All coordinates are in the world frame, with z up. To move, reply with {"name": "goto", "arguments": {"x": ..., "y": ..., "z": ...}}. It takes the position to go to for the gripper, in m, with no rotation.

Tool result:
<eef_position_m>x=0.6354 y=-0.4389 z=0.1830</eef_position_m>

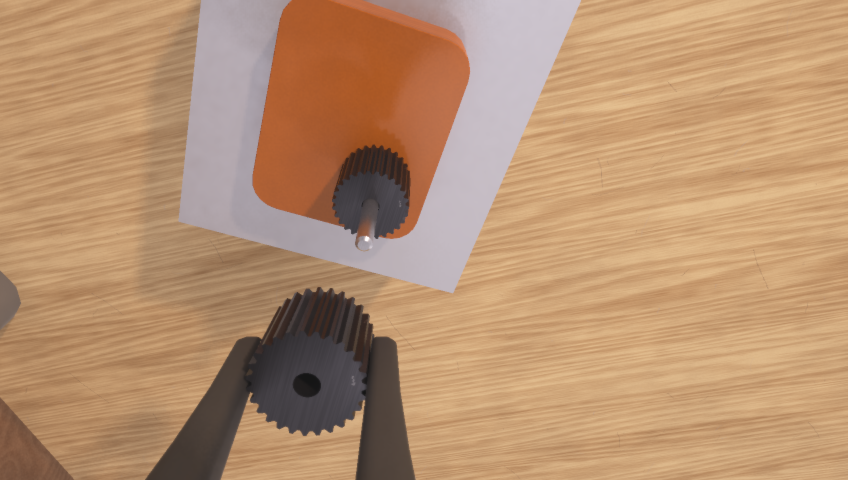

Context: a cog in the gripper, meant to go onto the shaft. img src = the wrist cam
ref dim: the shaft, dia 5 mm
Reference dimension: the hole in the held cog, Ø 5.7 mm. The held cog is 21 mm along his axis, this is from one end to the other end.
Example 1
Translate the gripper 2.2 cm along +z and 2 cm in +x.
{"name": "goto", "arguments": {"x": 0.6554, "y": -0.4389, "z": 0.2050}}

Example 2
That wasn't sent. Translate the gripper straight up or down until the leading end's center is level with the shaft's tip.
{"name": "goto", "arguments": {"x": 0.6354, "y": -0.4389, "z": 0.1523}}
